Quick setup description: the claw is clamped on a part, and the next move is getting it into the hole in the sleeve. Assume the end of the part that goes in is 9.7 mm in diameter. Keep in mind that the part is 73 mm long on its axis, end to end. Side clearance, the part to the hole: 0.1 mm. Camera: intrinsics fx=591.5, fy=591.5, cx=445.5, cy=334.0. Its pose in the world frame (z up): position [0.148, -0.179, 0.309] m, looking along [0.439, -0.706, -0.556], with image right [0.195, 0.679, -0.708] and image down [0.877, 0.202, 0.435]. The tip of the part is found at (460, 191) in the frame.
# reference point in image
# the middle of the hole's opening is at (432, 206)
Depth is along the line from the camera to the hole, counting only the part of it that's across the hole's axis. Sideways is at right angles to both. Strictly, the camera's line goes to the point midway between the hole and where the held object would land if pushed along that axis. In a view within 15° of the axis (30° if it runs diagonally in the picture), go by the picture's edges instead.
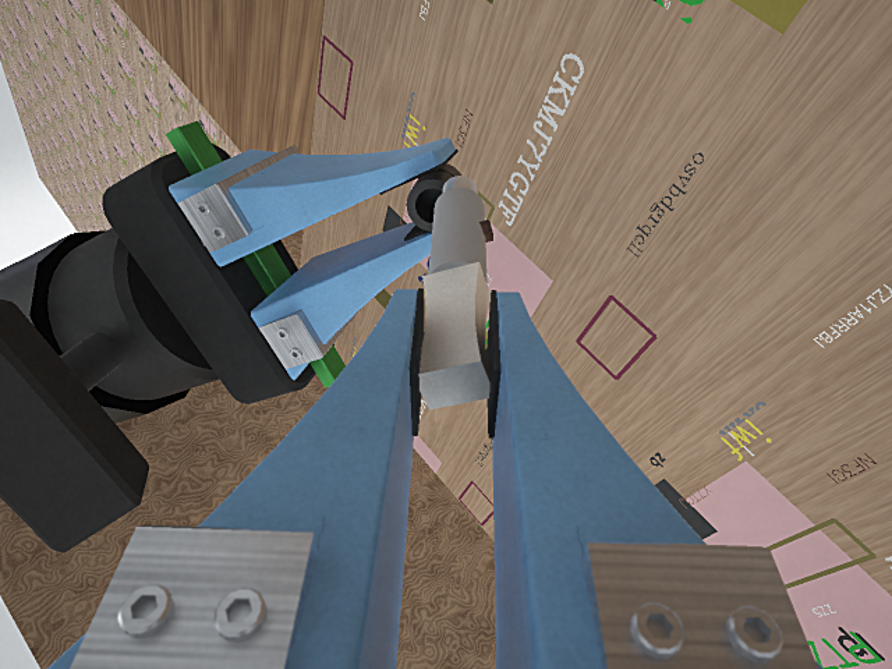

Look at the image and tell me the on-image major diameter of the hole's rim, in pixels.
36 px
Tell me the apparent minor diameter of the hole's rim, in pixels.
34 px
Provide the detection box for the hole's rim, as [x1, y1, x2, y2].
[415, 188, 450, 223]
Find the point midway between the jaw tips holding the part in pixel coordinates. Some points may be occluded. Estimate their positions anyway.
(456, 323)
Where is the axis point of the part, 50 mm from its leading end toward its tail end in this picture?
(456, 305)
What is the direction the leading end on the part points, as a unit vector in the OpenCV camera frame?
[0.03, -0.66, 0.75]
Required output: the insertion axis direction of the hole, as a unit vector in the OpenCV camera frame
[0.10, -0.46, 0.88]
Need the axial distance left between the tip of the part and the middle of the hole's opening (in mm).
2.2 mm
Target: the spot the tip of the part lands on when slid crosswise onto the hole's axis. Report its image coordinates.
(431, 208)
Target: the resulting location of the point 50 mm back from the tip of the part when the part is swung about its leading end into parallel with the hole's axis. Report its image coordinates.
(440, 254)
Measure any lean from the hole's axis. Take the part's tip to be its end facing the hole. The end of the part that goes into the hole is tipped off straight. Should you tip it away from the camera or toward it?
away
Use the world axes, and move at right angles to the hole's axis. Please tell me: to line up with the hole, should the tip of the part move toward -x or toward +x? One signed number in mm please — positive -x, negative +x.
-3.3
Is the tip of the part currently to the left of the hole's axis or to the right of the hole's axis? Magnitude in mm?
right, 5.6 mm
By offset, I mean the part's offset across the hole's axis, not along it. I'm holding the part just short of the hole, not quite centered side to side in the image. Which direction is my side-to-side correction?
Leftward.
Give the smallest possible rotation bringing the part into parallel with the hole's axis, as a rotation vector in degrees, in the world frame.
[1, -11, 9]
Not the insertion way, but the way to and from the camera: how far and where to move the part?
7.4 mm farther from the camera
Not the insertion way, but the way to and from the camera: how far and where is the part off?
7.4 mm too close to the camera
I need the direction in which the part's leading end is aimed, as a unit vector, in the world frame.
[-0.24, -0.64, -0.73]
